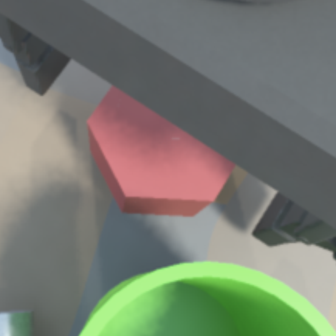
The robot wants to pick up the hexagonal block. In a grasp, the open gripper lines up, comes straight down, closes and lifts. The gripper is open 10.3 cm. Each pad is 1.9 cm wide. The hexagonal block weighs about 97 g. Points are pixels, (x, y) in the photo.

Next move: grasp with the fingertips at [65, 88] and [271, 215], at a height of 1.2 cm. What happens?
It's held firmly, and lifts cleanly.
